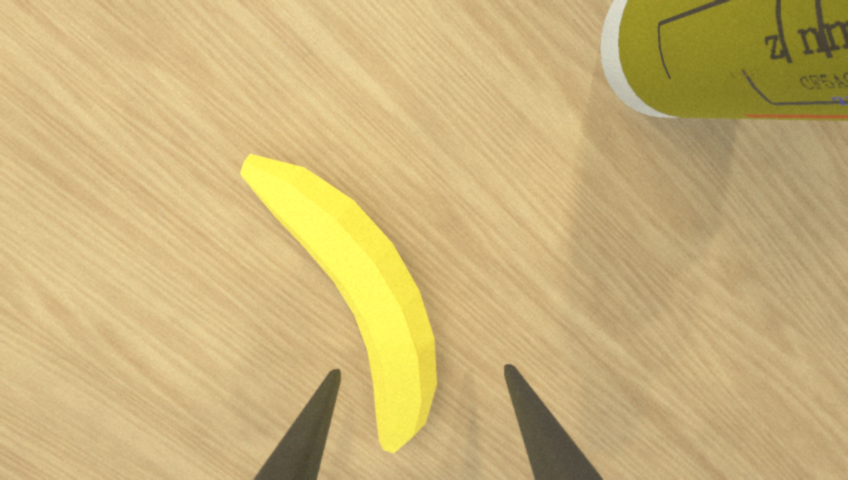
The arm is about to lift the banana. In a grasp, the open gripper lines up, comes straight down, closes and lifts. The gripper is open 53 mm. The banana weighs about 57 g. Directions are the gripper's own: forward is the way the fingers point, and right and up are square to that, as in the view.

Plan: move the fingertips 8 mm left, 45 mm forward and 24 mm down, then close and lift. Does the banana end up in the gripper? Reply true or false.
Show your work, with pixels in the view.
Open fingertips: (344, 363) and (464, 360)
Their height above the table: 6 mm
Way in: clear.
The fingers overlap it by 18 mm from their tips.
Width at the pads: 27 mm
Once gripped, the pads press on it head-on.
Weight: about 57 g
Center of mass: (371, 308), 32 mm horizontally from the middle of where it's gripped
The pads can hold that.
Answer: true
